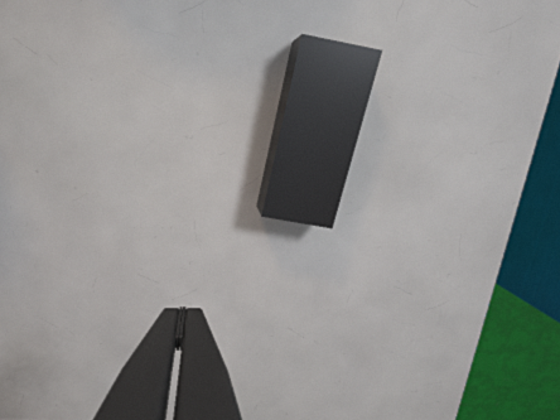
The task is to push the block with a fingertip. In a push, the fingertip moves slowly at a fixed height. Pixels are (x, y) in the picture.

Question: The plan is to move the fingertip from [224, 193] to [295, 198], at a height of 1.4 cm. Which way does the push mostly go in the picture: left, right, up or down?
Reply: right

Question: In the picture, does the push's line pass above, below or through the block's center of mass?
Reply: Below it

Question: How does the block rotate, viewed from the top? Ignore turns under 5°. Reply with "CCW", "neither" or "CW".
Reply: CCW
